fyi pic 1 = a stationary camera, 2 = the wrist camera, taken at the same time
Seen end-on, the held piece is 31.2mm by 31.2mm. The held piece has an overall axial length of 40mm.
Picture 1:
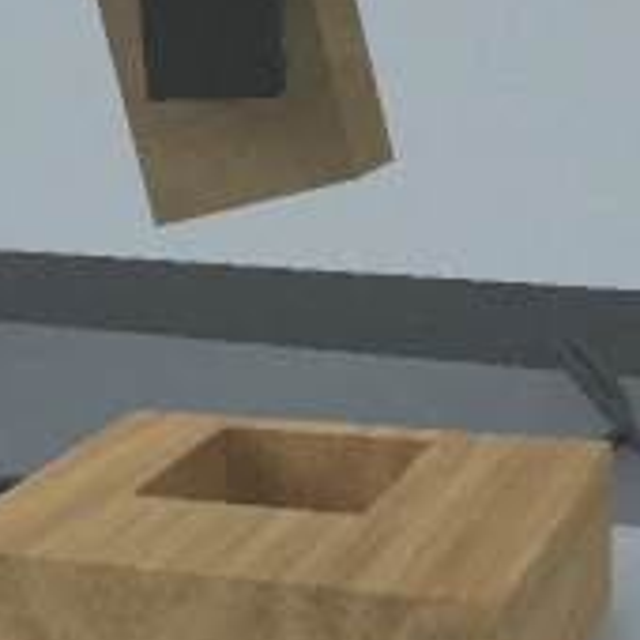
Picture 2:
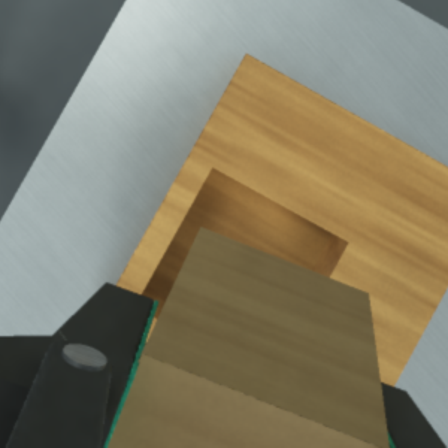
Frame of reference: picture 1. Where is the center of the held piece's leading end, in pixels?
(279, 192)

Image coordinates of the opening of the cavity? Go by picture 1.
(287, 467)

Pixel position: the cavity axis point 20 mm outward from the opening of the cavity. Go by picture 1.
(282, 345)

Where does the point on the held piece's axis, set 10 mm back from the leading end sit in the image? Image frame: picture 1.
(263, 129)

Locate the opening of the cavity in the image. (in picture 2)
(242, 274)

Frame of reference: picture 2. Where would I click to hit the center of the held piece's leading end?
(252, 336)

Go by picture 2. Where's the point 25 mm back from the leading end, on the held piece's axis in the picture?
(235, 428)

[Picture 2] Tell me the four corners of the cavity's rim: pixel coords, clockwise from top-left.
(212, 167), (349, 242), (273, 380), (134, 307)

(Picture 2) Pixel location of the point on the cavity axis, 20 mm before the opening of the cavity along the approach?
(245, 298)

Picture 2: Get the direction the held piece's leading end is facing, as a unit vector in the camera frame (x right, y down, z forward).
[0.07, -0.18, 0.98]

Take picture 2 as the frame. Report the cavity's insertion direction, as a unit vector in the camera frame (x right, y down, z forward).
[-0.07, 0.00, 1.00]

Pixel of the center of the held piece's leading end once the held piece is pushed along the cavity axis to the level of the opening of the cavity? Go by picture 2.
(245, 272)

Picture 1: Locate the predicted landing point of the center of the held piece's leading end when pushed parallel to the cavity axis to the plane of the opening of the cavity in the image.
(291, 468)

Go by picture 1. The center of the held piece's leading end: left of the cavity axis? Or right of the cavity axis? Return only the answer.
Right

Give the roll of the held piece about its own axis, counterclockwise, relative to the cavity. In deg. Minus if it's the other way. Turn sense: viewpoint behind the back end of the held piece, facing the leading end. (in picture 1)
8

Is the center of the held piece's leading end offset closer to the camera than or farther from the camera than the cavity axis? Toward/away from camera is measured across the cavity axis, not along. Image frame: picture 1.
Closer

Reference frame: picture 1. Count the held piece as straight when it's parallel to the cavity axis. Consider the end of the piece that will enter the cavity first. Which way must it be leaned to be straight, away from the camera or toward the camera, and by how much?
Away from the camera, 7°

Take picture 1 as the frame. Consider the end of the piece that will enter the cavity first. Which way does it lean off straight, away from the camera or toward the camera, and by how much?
Toward the camera, 7°

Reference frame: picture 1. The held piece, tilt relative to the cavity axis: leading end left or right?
Right

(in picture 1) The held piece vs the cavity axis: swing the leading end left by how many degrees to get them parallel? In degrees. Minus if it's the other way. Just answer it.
11
